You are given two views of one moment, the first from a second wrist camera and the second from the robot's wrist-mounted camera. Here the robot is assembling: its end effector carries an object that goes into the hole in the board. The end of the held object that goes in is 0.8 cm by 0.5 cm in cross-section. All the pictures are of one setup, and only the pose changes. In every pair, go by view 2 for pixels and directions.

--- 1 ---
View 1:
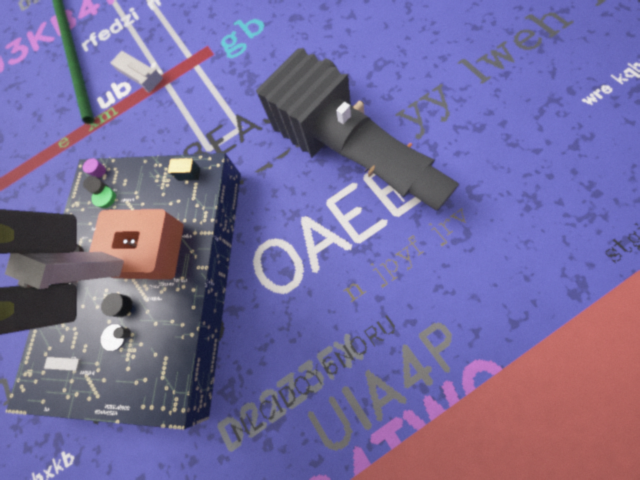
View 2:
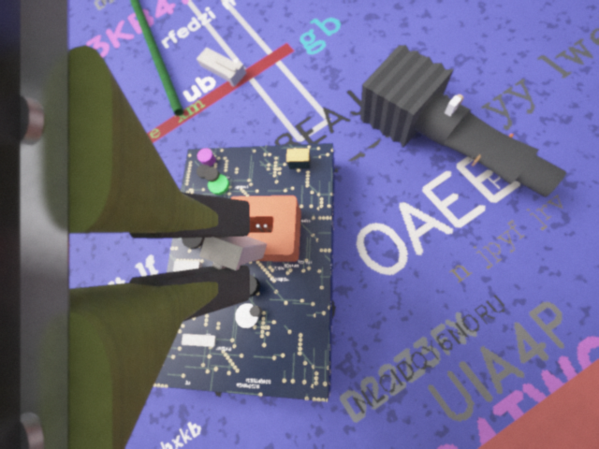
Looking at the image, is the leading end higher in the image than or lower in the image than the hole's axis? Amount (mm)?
8 mm lower
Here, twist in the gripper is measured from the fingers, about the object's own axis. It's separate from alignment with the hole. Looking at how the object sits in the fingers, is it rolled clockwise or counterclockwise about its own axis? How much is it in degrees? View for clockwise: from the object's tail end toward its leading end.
18.6 degrees clockwise
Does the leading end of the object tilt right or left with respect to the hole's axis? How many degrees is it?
1.9 degrees right
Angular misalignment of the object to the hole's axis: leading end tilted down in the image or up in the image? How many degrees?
17.1 degrees up

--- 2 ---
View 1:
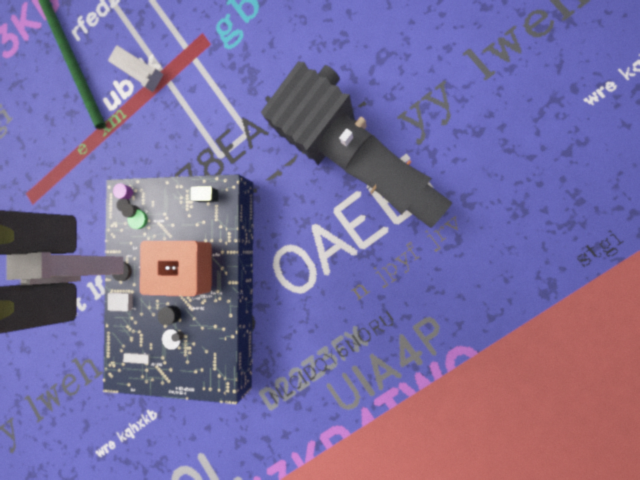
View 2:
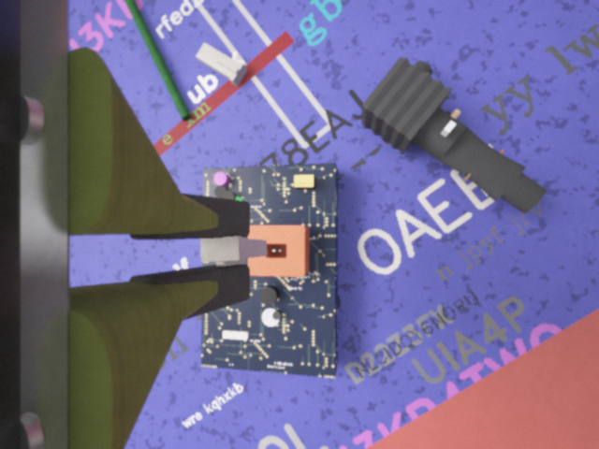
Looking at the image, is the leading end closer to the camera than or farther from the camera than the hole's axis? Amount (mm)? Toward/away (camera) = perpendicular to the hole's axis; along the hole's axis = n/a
0 mm
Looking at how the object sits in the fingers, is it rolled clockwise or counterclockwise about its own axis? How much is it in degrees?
3.6 degrees counterclockwise
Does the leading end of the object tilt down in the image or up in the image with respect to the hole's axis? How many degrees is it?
2.0 degrees down
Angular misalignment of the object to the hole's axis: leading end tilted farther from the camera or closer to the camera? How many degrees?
0.8 degrees closer

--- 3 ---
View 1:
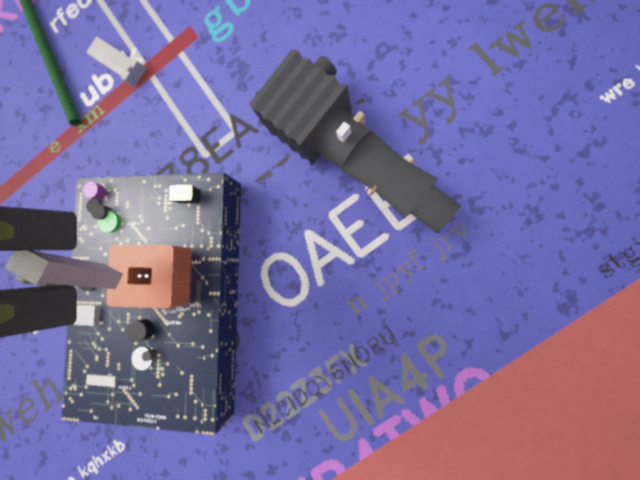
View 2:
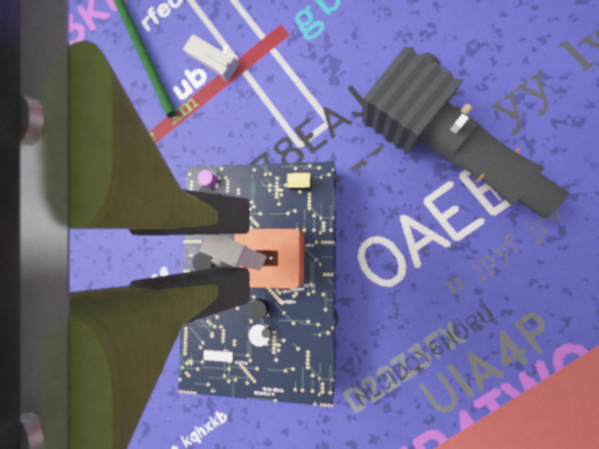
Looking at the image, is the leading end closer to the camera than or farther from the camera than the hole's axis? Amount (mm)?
1 mm farther
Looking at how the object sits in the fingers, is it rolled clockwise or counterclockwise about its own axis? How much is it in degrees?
22.3 degrees clockwise
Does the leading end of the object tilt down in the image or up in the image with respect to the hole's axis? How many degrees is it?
6.8 degrees down
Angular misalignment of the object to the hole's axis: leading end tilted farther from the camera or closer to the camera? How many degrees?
1.1 degrees farther
